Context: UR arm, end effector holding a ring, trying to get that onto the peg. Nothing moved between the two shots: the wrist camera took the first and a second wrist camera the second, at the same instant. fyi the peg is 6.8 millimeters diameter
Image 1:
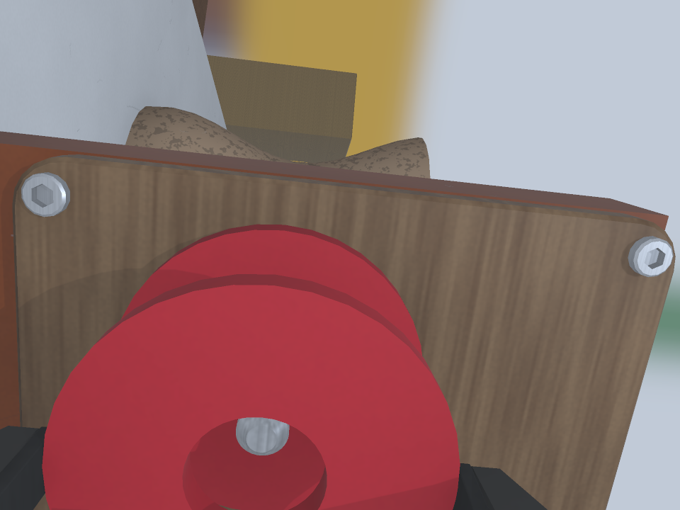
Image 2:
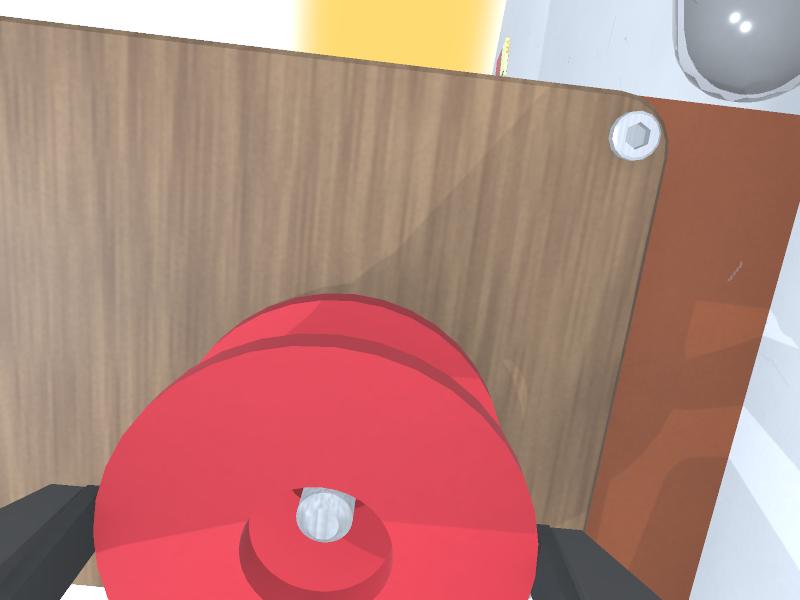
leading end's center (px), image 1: [258, 458]
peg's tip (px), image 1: [261, 439]
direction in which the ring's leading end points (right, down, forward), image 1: [-0.04, -0.25, 0.97]
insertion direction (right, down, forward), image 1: [-0.04, -0.26, 0.97]
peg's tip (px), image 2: [322, 525]
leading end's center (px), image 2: [321, 530]
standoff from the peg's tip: 2.4 mm
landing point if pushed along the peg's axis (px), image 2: [324, 517]
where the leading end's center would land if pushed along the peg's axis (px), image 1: [260, 446]
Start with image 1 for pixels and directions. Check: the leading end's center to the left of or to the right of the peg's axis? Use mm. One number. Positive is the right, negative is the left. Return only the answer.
0.0
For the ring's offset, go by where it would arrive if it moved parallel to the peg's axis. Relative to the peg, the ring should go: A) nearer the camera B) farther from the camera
A
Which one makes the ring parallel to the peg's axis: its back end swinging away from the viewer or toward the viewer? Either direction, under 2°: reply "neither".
neither
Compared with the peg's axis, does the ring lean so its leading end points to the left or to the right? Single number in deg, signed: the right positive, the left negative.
0
